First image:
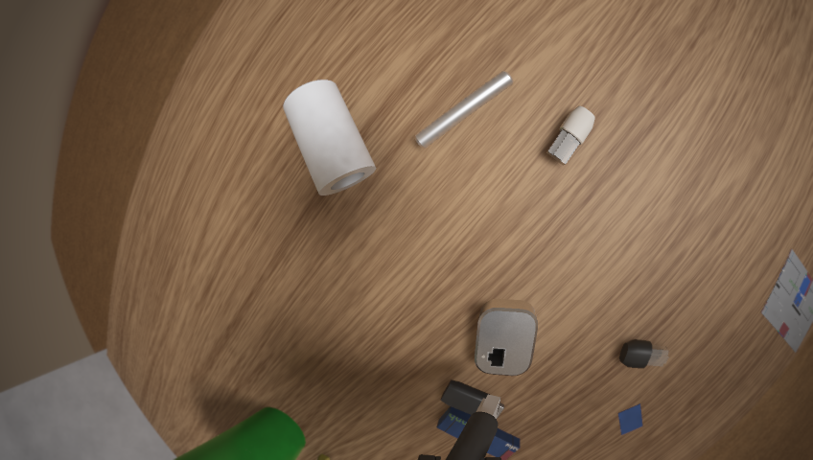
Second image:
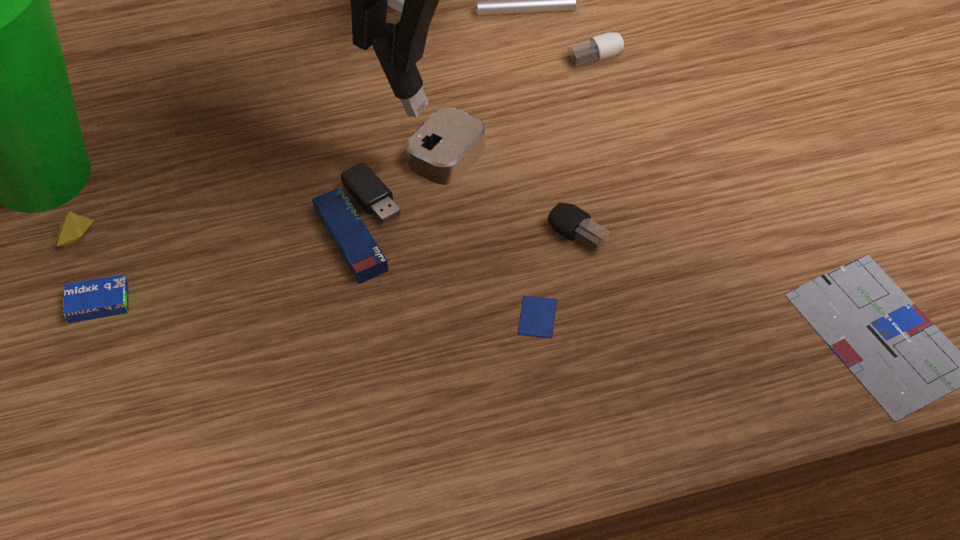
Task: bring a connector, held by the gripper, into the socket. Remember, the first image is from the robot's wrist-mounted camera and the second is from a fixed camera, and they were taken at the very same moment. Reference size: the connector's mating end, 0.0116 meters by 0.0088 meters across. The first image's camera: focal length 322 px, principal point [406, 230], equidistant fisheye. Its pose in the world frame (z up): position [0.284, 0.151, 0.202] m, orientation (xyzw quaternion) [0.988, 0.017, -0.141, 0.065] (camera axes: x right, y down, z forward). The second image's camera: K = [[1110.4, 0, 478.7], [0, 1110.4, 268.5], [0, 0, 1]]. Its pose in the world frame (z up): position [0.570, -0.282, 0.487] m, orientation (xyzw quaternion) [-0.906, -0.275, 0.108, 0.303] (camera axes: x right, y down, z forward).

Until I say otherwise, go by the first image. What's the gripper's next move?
Tilt the connector's rear end 14 degrees right and 5 degrees toward the camera, pivoting on its leading end. Move the connector 1 mm right and 9 mm toward the camera. Then slide it straight in.
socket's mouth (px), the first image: [498, 357]
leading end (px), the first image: [493, 403]
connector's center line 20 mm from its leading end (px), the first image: [480, 430]
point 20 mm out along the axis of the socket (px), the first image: [496, 376]
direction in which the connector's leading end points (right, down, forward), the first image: [0.49, -0.22, 0.84]
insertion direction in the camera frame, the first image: [0.28, -0.12, 0.95]
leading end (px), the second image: [418, 109]
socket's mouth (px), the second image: [431, 141]
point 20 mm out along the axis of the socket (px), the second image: [429, 116]
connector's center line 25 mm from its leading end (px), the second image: [402, 74]
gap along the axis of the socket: 33 mm
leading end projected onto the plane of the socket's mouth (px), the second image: [422, 151]
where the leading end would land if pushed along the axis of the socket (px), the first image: [496, 370]
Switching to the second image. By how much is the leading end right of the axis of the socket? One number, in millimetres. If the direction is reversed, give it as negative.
-6
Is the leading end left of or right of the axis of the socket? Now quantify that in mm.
6 mm left
